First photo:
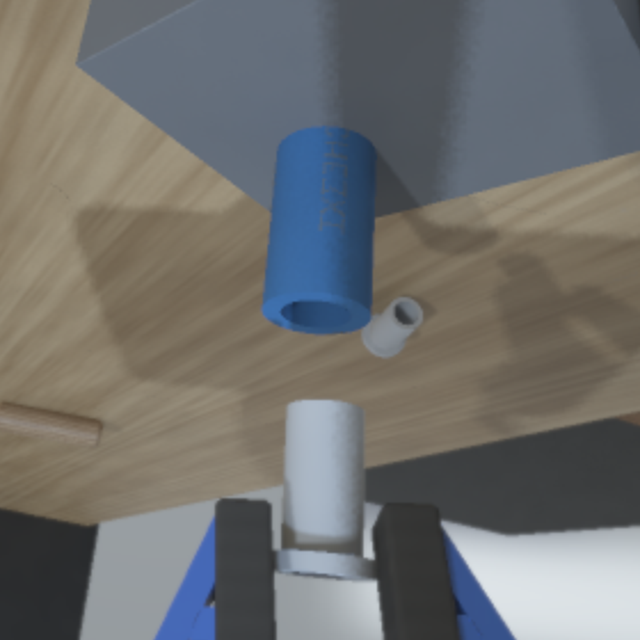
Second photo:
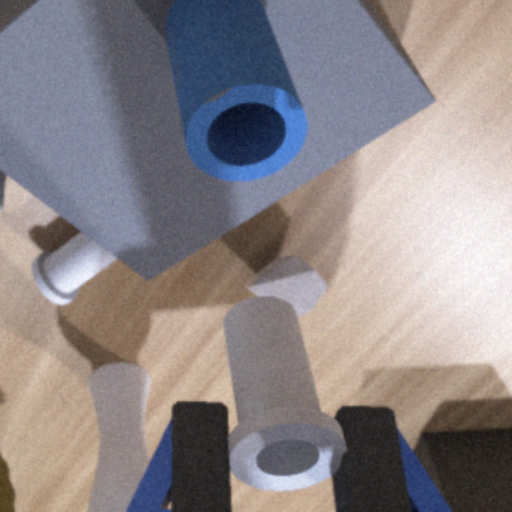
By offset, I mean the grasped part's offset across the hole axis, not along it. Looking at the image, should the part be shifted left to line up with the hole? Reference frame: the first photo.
Yes

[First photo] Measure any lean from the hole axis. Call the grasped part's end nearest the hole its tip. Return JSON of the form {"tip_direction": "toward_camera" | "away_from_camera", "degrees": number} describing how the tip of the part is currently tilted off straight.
{"tip_direction": "toward_camera", "degrees": 2.4}

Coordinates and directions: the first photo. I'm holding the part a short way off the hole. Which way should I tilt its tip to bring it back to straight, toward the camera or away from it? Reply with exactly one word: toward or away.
away

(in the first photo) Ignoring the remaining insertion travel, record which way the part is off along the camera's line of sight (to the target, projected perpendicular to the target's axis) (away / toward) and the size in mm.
Toward, 15 mm

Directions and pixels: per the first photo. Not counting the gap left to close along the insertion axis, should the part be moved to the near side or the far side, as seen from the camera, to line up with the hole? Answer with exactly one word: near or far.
far

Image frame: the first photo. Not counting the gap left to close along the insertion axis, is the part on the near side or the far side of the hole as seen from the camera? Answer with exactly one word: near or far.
near

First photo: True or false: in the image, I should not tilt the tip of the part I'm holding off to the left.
True

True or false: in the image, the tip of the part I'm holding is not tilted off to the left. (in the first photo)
False
